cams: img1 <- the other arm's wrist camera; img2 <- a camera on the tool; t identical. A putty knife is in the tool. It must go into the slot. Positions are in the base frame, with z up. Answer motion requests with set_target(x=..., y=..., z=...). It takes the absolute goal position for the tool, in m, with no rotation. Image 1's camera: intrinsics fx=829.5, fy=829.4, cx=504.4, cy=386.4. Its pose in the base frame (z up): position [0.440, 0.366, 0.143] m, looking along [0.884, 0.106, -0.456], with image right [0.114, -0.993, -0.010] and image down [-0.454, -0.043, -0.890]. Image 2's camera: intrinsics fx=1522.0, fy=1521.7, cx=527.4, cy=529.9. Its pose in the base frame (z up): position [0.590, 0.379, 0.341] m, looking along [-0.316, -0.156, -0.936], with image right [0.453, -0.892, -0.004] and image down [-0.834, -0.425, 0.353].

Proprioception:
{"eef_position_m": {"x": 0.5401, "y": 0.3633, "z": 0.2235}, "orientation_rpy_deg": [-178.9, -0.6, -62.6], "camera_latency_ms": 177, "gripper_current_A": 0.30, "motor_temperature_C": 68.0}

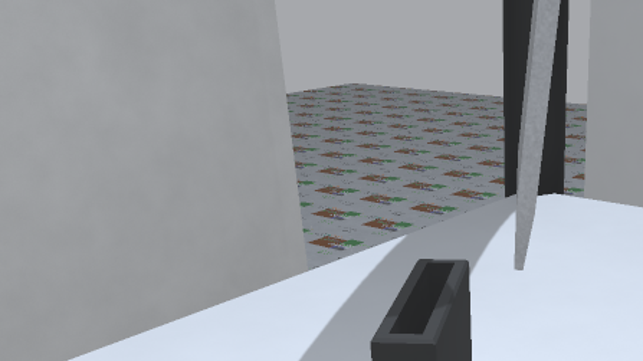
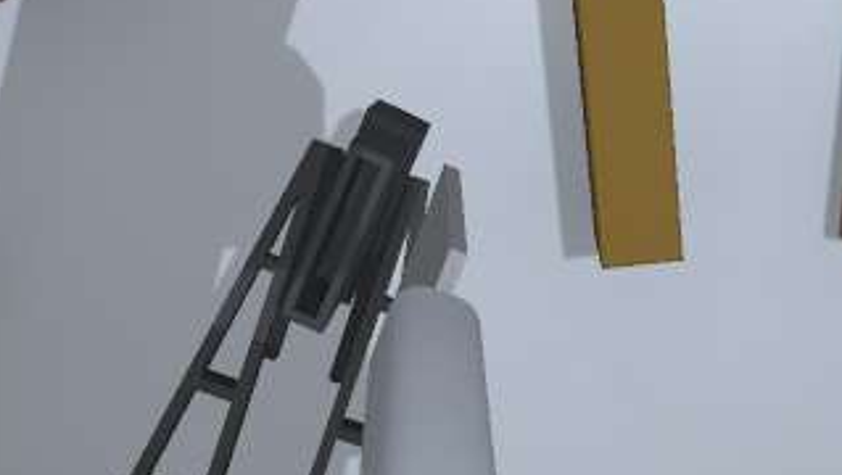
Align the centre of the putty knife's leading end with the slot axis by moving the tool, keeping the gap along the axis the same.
set_target(x=0.5318, y=0.3747, z=0.2236)
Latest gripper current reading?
0.30 A
